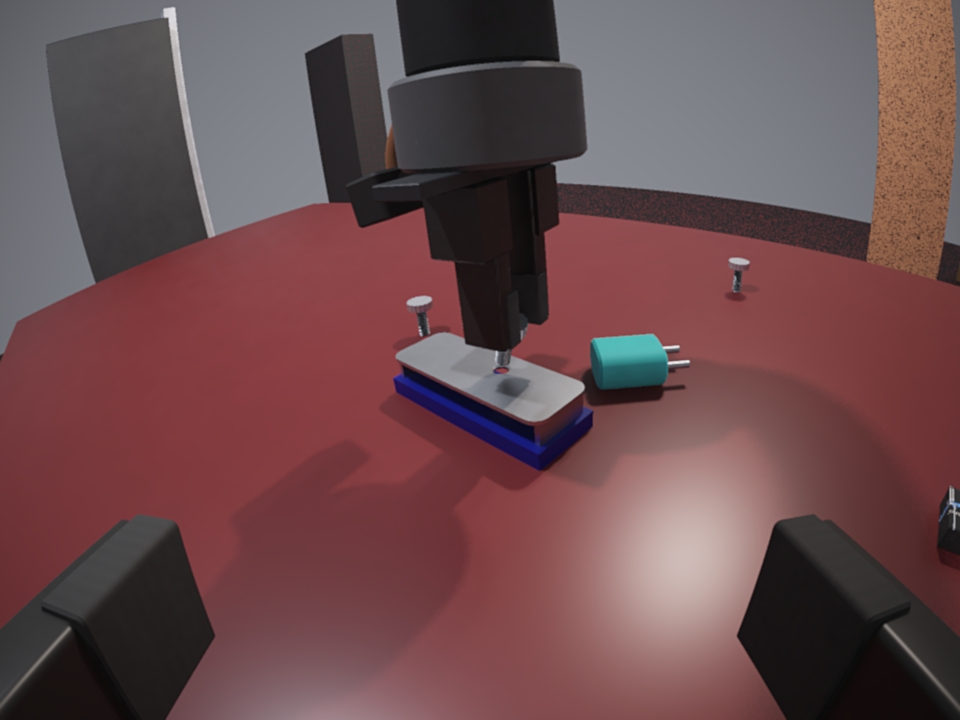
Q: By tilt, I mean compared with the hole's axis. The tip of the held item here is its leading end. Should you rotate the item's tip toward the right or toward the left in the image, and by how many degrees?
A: Toward the right, 11°
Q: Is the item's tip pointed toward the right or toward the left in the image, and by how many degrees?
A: Toward the left, 11°
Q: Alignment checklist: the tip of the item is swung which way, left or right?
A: left
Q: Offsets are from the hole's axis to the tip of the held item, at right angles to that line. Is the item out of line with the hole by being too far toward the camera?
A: Yes
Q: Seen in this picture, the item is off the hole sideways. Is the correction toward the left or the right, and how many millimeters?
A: Toward the left, 1.0 mm
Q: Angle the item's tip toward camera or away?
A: toward
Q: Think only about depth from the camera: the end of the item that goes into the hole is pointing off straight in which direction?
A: Away from the camera
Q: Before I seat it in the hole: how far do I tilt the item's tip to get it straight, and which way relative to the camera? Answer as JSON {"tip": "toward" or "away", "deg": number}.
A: {"tip": "toward", "deg": 14}
